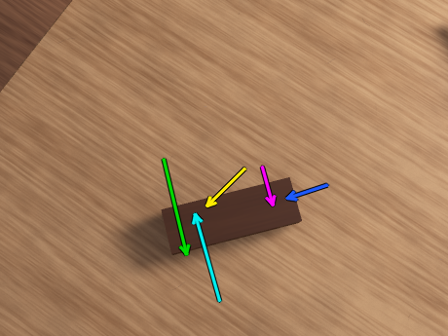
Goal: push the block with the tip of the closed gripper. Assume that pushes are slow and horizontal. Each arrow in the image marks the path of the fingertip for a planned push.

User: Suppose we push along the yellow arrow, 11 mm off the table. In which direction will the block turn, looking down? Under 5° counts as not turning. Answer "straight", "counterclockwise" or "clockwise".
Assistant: counterclockwise
